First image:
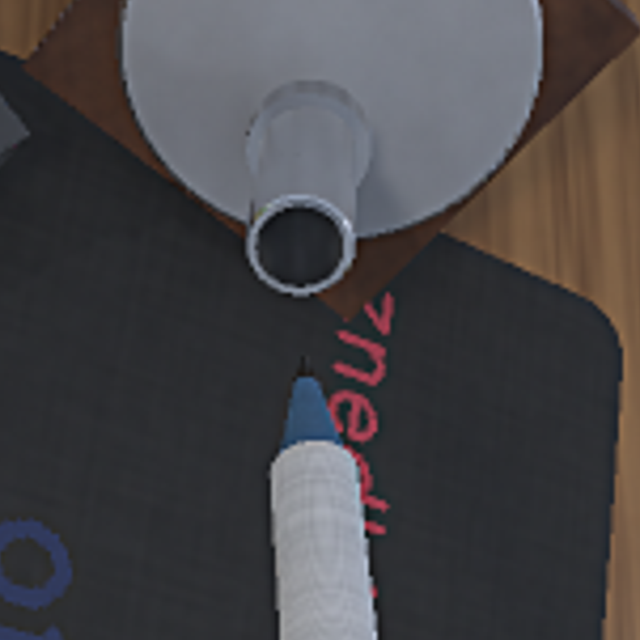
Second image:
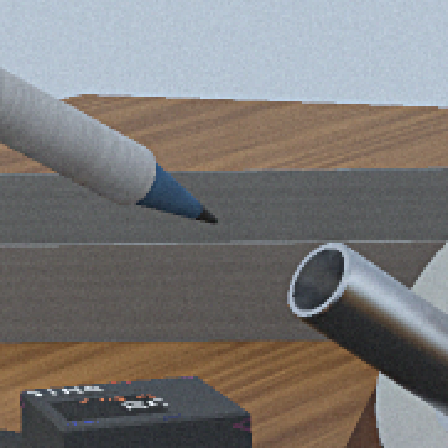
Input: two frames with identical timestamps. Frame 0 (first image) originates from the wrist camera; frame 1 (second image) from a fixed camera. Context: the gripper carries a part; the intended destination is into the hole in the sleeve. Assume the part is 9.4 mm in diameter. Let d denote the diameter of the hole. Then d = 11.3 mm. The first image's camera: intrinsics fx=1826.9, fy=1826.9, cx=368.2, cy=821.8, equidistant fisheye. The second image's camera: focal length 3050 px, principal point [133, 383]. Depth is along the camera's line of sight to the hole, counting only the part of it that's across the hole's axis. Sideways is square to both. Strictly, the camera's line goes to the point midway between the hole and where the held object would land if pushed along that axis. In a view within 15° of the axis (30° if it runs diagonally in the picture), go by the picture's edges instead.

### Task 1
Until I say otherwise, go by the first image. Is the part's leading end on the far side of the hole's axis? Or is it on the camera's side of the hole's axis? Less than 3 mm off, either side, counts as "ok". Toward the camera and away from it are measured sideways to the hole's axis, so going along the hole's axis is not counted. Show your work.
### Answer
The first image: leading end at [303, 358], hole at [299, 247]
The second image: leading end at [215, 221], hole at [318, 279]
Let g be the gap along the axis, d the offset away from the first image's camera, and s the offset to the right in the first image
s ≈ 1.6 mm
In the first image it looks 12.9 mm out along the axis: 0.37 g + 0.93 d - 0.01 s = 12.9
In the second image it looks 18.1 mm out along the axis: 0.82 g - 0.43 d - 0.38 s = 18.1
Solving: g = 24.9 mm, d = 4.0 mm
Answer: Far side
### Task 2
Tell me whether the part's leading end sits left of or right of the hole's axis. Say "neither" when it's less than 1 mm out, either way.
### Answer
Right
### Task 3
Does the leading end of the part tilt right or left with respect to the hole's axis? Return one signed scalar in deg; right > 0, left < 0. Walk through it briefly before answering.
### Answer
Leading end at [303, 358]
30 mm back along its center line: [319, 535]
If it were straight, that would be at [294, 483]
The difference has a component of 28.8 px right
At about 9.74 px/mm, that's 28.8 / 9.74 = 3.0 mm
Its tail end leans asin(3.0 / 30) = 6° that way, so its leading end points left
Answer: -6
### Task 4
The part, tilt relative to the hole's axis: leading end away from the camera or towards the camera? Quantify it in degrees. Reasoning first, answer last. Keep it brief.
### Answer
If it were straight, the part would be seen about 25° from end-on
It's seen about 38° from end-on
Its tail end leans 38 - 25 = 13° away from the camera, so its leading end points towards the camera
Answer: Towards, 13 degrees
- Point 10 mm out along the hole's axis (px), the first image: [296, 277]
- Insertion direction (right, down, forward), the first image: [0.00, -0.64, 0.77]
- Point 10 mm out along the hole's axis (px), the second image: [275, 250]
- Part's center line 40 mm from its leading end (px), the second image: [45, 129]
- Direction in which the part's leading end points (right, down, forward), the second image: [0.63, 0.29, 0.72]
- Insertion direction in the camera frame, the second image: [0.71, 0.44, 0.55]
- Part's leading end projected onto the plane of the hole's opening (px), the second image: [325, 295]
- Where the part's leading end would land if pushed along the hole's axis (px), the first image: [309, 276]
